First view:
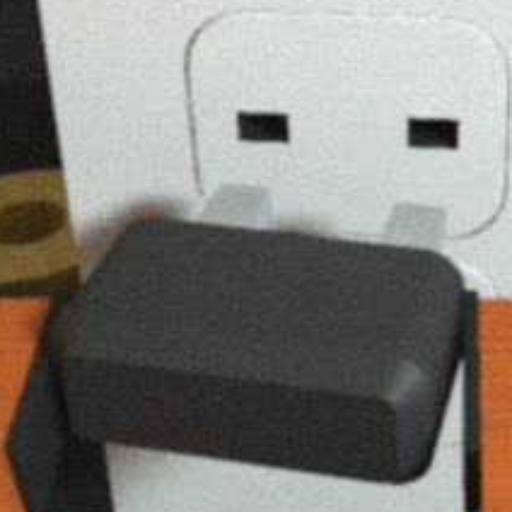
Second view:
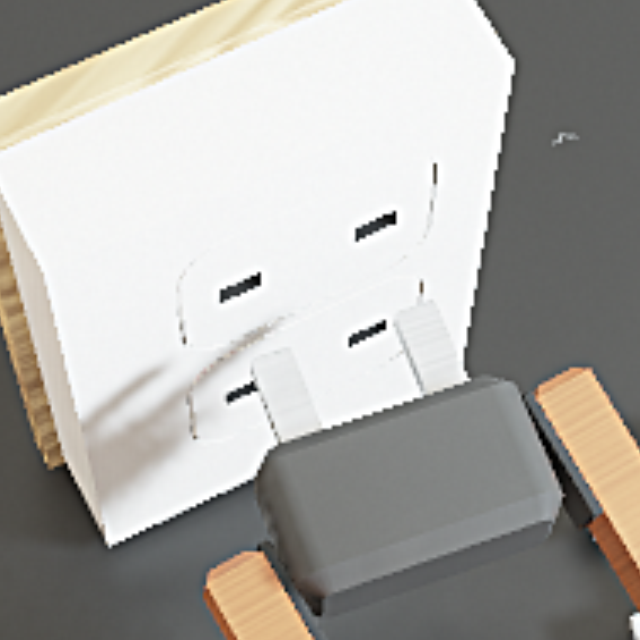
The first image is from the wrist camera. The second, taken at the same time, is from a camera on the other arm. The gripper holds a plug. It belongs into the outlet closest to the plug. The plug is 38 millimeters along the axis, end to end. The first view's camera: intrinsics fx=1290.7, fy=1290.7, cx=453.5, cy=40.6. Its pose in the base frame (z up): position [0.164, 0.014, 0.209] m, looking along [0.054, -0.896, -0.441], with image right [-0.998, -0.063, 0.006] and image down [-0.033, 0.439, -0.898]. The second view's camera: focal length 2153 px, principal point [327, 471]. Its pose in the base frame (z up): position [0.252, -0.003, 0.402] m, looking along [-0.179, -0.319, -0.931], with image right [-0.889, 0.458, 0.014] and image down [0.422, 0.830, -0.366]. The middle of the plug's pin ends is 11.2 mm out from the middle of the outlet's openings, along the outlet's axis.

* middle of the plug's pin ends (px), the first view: [334, 206]
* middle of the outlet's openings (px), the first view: [347, 130]
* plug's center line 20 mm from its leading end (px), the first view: [284, 306]
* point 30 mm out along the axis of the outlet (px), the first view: [310, 269]
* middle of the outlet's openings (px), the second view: [307, 257]
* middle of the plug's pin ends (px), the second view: [341, 333]
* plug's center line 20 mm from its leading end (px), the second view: [390, 455]
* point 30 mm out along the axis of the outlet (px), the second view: [406, 429]
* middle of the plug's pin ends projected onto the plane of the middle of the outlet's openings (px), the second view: [306, 271]
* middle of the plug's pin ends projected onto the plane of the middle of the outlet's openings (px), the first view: [346, 158]
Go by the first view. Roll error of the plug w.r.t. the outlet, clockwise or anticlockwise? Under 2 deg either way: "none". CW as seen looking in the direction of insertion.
none
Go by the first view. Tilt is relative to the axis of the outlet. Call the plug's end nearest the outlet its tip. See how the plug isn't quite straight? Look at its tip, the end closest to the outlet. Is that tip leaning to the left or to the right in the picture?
Right
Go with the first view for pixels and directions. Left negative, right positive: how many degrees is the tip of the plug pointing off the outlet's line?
7.1°
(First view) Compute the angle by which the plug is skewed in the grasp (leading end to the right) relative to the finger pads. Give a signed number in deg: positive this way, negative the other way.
+10.8
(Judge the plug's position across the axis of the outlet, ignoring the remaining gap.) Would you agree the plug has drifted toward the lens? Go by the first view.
No
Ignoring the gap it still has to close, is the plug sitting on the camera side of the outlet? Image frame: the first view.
No
